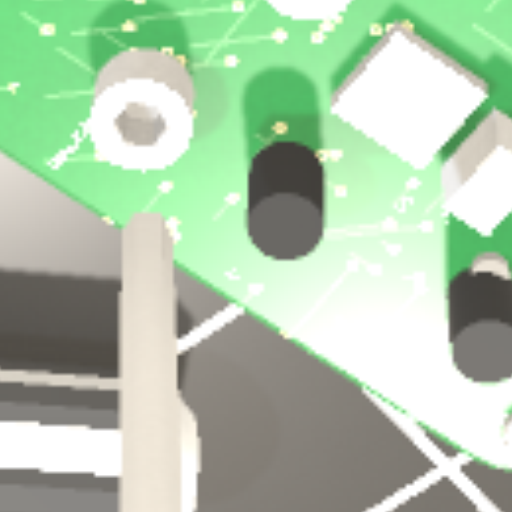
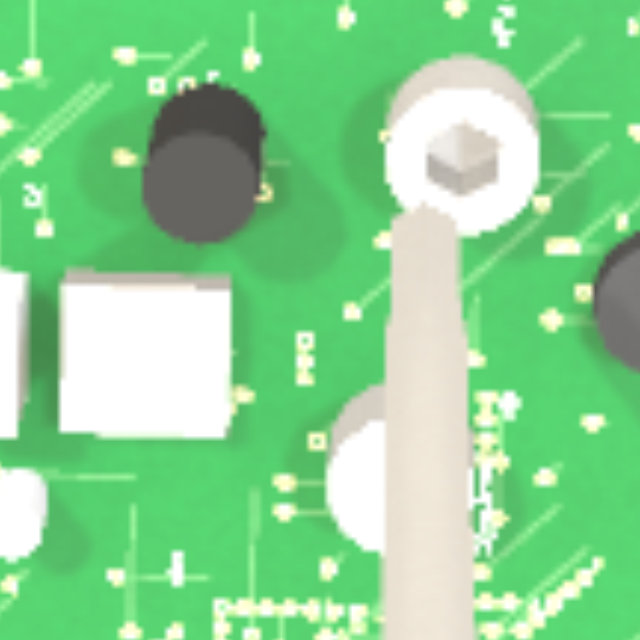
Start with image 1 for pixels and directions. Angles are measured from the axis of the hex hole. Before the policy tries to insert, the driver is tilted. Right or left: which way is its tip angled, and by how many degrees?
Left, 2.9 degrees
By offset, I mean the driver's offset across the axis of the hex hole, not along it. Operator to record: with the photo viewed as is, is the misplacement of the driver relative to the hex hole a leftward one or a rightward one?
Rightward
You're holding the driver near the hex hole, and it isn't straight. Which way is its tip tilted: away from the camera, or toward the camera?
away
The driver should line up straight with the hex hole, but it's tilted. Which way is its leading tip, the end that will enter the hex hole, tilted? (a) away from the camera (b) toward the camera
a
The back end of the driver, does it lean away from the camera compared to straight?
No
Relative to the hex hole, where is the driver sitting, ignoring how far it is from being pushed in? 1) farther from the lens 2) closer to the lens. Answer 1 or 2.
1
